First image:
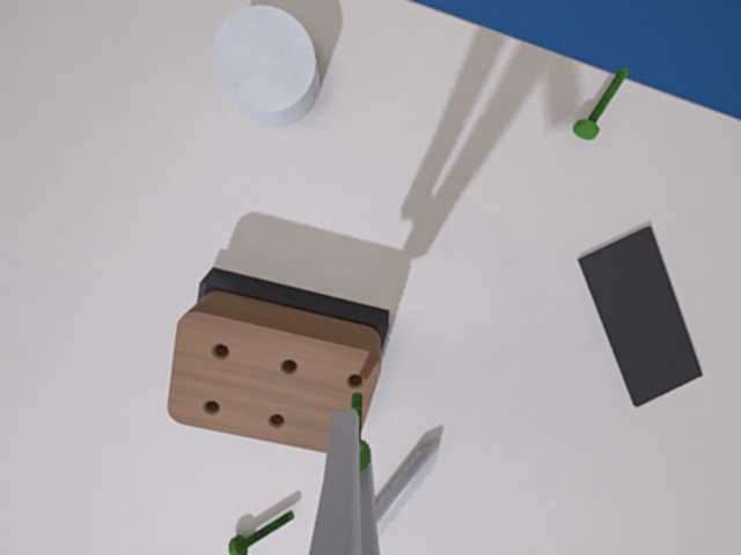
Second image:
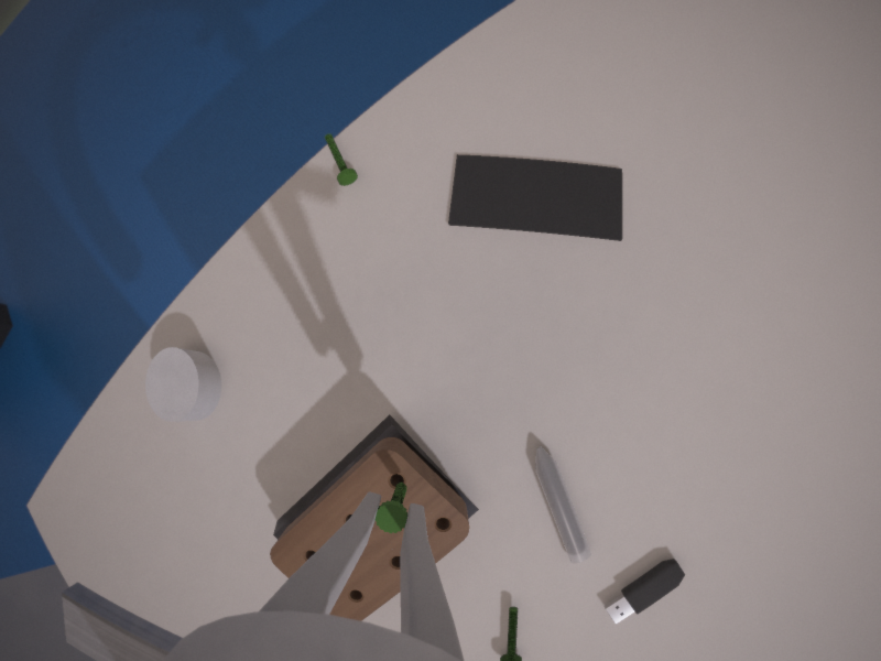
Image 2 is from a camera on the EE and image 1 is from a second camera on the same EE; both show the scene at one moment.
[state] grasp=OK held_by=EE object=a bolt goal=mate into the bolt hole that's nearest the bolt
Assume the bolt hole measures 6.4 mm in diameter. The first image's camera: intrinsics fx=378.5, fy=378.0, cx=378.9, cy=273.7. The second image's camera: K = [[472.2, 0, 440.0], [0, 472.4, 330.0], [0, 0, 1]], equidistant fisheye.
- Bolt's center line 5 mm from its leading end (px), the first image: (356, 403)
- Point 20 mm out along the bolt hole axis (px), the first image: (353, 410)
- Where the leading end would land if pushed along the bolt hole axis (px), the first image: (357, 386)
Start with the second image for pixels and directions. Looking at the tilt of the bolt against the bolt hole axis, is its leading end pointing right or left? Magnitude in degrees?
Right, 2 degrees
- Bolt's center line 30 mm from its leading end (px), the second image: (393, 512)
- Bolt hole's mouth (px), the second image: (396, 481)
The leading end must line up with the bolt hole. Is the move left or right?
Left
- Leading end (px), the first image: (357, 396)
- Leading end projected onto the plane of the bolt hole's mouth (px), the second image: (402, 482)
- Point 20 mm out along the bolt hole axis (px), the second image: (392, 496)
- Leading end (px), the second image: (401, 487)
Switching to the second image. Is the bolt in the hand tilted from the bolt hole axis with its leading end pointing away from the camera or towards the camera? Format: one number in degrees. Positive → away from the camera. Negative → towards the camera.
0
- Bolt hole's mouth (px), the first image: (355, 381)
